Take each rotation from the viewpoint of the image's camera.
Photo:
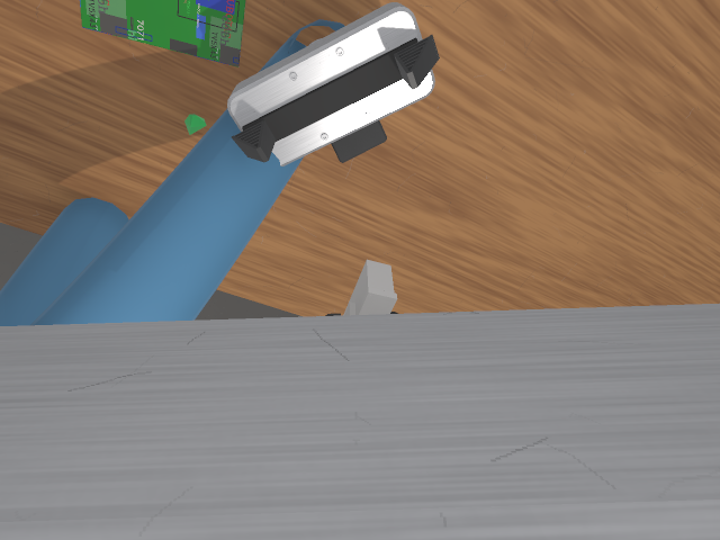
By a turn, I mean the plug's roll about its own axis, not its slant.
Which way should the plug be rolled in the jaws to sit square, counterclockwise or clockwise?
Counterclockwise
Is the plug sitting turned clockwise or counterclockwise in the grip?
Clockwise
